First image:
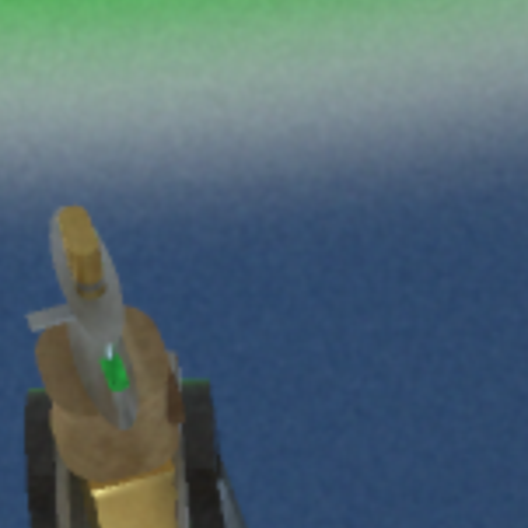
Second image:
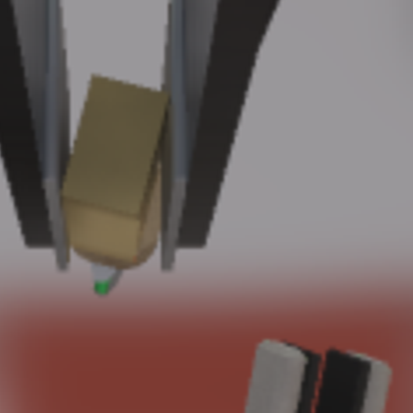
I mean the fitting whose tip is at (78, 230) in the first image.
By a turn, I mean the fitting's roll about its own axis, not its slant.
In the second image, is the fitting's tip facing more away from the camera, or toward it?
Away
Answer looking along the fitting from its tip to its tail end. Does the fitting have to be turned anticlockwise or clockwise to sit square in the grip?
Clockwise
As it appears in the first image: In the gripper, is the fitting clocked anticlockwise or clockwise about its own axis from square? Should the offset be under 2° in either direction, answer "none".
Anticlockwise
